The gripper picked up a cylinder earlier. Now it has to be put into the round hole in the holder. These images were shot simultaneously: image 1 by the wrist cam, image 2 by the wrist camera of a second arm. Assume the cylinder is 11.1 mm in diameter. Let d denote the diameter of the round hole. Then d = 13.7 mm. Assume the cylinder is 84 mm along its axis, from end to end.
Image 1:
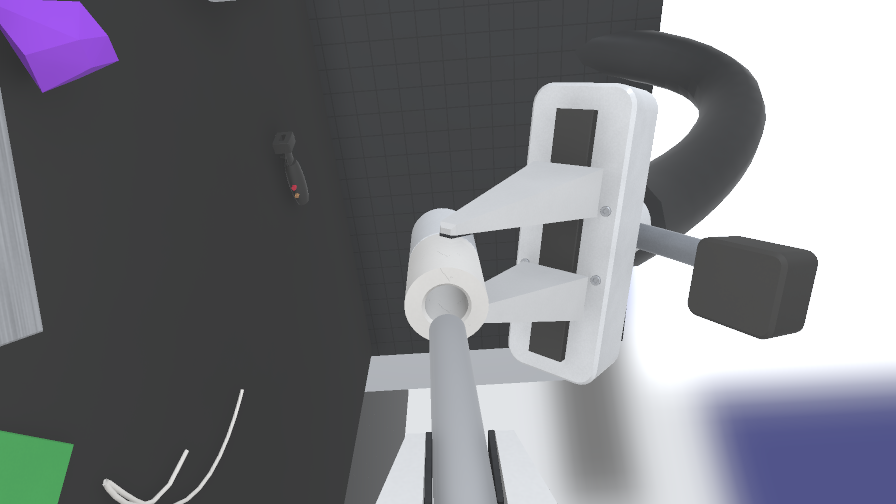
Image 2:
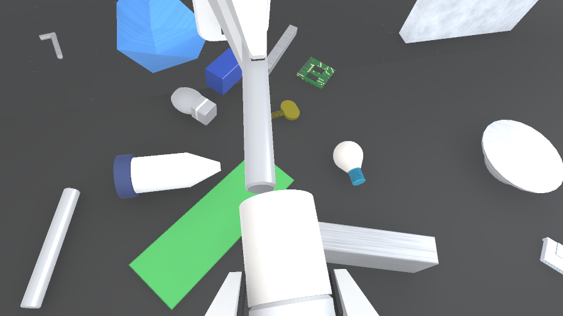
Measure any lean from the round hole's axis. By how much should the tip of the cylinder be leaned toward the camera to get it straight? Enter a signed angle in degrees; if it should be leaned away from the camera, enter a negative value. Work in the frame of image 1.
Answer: 4°
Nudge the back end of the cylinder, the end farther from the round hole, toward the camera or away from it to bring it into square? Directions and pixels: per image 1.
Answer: Away from it
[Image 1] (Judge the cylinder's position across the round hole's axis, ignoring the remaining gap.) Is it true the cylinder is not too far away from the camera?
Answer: No
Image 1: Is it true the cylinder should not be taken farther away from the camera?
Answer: Yes
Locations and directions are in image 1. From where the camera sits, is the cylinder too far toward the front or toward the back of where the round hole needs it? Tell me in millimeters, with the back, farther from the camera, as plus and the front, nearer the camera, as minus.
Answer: +4.9 mm
